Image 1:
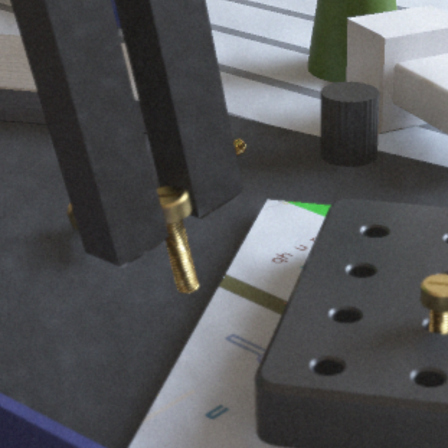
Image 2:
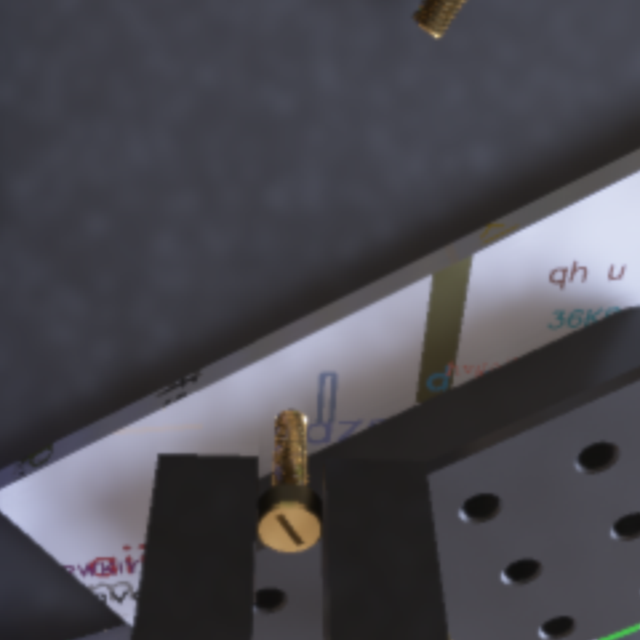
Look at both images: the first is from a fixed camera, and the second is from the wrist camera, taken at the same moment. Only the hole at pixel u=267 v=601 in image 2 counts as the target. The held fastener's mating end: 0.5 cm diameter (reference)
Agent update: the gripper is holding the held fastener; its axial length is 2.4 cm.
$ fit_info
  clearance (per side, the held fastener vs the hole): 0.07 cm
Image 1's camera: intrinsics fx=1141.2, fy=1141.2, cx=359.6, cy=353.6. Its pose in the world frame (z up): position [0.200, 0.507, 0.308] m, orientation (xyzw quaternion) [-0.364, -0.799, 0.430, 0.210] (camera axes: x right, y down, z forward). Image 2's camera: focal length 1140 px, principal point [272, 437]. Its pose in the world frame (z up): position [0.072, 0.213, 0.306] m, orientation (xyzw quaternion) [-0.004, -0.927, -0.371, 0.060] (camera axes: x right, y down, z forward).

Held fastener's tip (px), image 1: [187, 287]
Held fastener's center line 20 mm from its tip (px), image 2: [289, 510]
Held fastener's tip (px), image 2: [290, 421]
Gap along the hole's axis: 0.5 mm
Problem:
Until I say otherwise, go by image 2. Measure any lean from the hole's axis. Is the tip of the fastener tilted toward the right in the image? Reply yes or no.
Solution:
yes
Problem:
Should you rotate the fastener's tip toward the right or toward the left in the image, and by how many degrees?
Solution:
Toward the left, 7.0°
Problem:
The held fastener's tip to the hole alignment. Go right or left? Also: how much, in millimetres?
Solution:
Left, 8.5 mm
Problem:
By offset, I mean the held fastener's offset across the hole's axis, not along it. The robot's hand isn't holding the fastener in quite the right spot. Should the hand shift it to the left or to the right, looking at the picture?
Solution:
It should shift it to the left.
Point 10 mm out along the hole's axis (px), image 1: [328, 324]
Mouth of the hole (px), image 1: [328, 365]
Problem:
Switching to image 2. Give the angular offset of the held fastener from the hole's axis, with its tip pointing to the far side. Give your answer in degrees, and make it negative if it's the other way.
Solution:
4.9
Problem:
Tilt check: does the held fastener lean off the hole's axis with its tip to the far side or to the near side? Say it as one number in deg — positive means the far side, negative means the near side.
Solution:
4.9
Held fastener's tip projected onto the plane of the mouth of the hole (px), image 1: [188, 289]
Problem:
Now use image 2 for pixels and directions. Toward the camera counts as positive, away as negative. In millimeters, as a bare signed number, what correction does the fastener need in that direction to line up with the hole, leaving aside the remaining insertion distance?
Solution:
-43.9
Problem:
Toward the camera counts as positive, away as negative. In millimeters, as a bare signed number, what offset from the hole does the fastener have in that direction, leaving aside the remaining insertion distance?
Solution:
43.9
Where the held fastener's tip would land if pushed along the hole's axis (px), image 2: [290, 419]
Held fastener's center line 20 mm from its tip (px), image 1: [169, 211]
